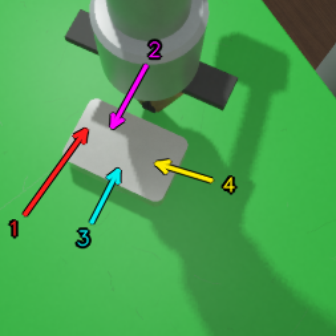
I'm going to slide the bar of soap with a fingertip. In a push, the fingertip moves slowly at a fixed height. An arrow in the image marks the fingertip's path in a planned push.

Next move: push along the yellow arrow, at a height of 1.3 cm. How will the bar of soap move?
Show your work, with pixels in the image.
The push goes from (211, 180) to (157, 163).
In the image, it goes mostly left.
The center of mass is at (126, 153).
The push's line passes through the center of mass.
Pushing left, through the center of mass, slides it with almost no turn.
Answer: It slides along with almost no turn.
